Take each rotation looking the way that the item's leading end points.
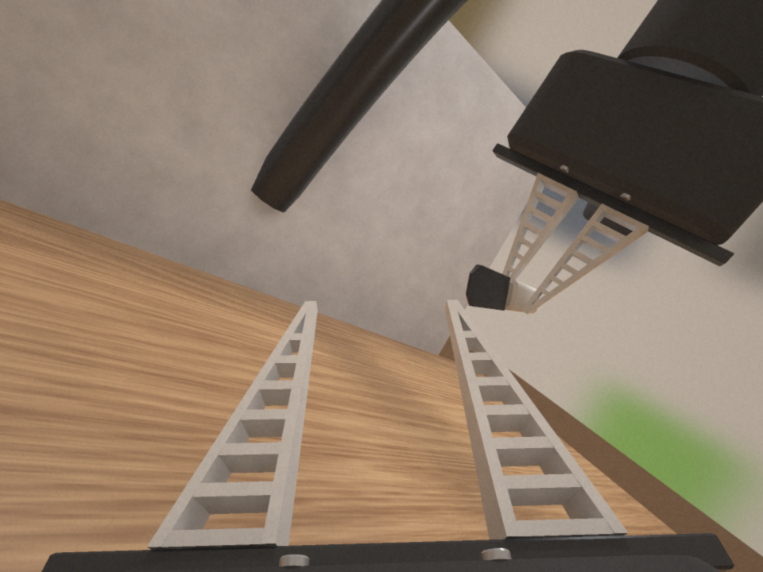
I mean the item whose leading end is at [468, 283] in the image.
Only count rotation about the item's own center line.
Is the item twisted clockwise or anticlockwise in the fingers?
Clockwise
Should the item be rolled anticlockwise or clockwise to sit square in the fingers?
Anticlockwise
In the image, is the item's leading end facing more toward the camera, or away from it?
Toward
